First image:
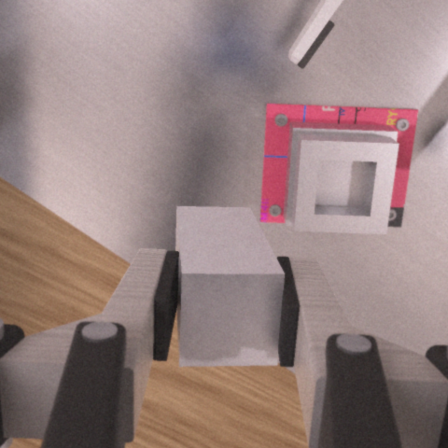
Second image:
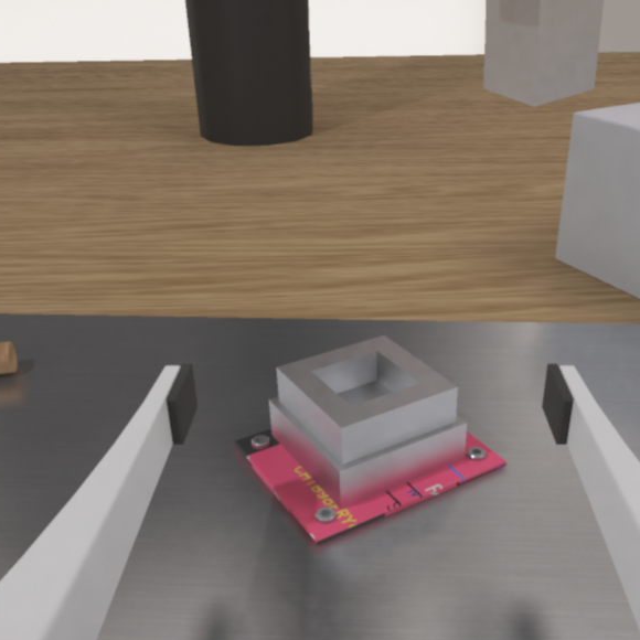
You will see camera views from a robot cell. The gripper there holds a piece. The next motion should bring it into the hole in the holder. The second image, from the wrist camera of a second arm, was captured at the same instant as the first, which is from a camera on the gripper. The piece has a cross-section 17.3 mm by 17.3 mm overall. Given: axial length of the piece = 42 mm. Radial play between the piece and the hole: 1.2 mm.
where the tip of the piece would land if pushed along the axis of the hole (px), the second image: (512, 340)
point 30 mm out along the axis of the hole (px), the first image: (363, 218)
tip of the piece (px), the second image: (537, 88)

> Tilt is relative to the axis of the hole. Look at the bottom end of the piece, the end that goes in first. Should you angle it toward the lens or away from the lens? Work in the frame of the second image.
toward
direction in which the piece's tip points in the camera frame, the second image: [0.07, 0.78, 0.62]
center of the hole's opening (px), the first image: (345, 188)
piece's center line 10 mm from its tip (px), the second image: (541, 41)

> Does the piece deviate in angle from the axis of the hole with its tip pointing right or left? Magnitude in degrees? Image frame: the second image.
3° right

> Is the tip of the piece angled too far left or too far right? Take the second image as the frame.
Too far right
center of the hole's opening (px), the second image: (364, 376)
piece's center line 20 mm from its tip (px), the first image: (219, 273)
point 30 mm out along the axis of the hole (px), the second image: (363, 263)

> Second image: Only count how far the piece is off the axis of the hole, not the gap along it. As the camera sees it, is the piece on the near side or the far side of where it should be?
the far side

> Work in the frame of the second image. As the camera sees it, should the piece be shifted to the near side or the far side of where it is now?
the near side

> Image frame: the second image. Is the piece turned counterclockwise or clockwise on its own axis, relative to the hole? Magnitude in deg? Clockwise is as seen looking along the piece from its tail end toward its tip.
1° clockwise

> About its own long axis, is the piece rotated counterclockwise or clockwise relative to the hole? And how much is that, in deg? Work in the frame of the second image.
1° clockwise
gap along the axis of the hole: 63.8 mm
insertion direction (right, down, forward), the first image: [0.00, -0.34, 0.94]
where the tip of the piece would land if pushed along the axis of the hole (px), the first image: (218, 169)
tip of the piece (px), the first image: (212, 241)
